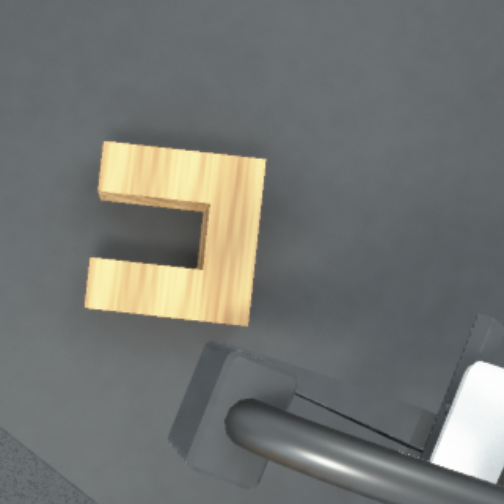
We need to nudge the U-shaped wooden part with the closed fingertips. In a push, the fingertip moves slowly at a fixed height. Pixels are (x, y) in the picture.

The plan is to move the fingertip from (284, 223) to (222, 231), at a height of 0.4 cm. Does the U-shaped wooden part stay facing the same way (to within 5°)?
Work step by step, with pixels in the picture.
In the picture, it goes mostly left.
The center of mass is at (182, 237).
The push's line passes through the center of mass.
Pushing left, through the center of mass, slides it with almost no turn.
Answer: Yes
